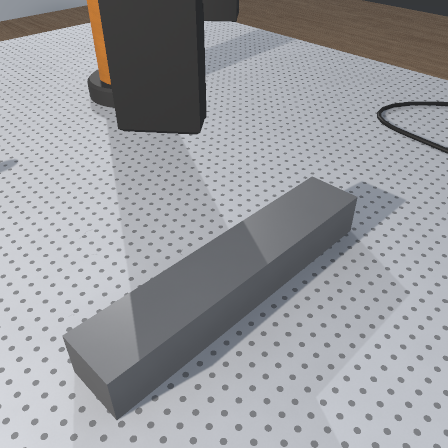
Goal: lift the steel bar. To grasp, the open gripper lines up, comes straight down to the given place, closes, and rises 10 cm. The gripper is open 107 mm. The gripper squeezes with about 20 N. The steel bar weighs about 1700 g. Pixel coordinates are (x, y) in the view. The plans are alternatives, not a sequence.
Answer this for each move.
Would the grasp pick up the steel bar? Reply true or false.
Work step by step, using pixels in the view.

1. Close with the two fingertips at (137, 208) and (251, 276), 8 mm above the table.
Way in: a finger hits the steel bar at (242, 261).
Answer: false

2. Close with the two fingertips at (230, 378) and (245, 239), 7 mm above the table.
Way in: a finger hits the steel bar at (263, 214).
Answer: false
